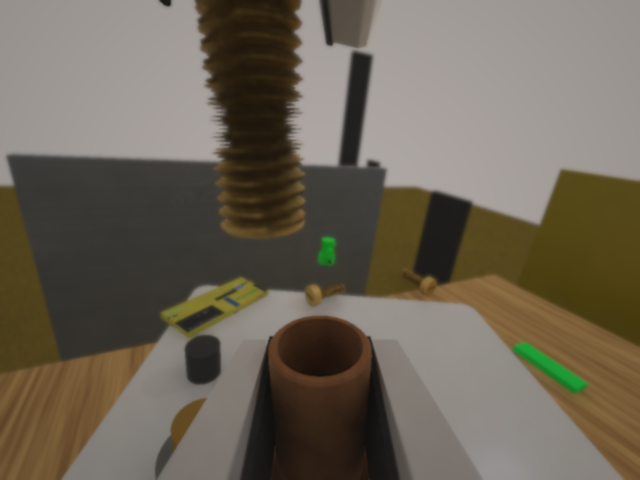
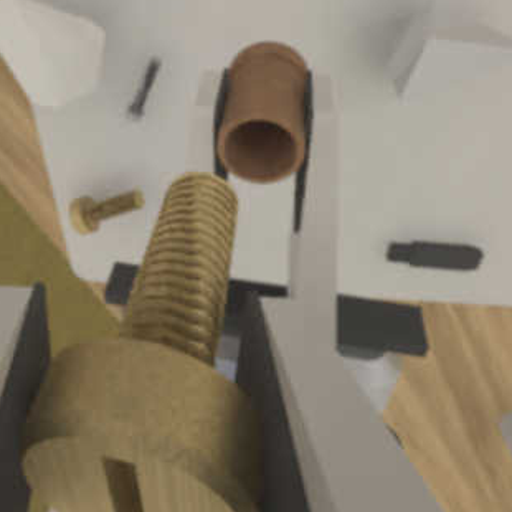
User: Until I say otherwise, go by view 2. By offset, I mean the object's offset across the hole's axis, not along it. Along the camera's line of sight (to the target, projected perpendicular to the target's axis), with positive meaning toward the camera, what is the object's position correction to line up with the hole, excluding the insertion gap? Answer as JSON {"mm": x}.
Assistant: {"mm": -1}

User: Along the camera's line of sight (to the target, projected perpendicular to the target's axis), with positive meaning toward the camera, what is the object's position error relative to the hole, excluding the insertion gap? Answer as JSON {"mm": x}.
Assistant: {"mm": 1}

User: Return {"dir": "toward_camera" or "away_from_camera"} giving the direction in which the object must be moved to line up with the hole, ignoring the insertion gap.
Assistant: {"dir": "away_from_camera"}

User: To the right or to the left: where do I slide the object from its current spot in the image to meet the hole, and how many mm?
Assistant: To the right, 8 mm
